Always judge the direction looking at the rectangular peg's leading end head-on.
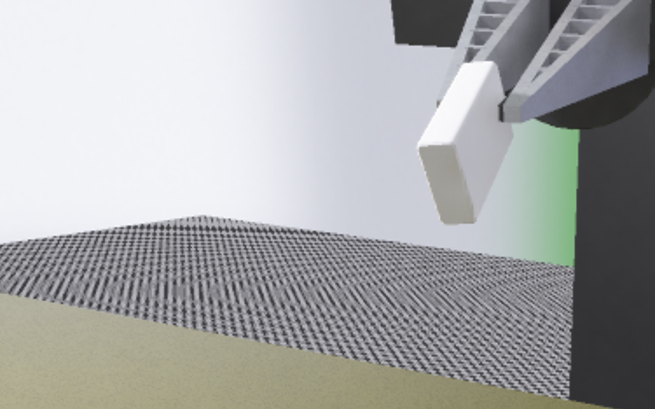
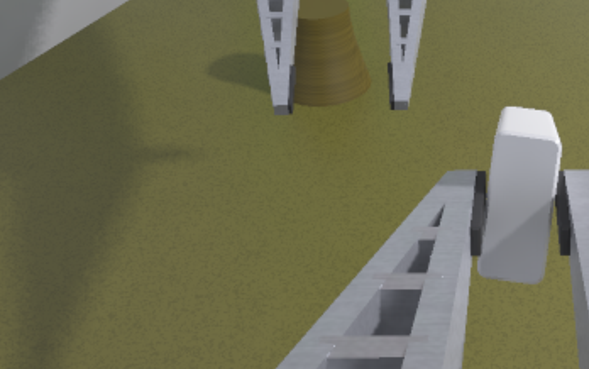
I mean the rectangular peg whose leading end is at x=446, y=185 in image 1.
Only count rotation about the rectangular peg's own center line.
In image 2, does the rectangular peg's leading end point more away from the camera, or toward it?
away
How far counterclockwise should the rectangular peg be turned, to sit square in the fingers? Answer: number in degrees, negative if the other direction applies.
-7.9
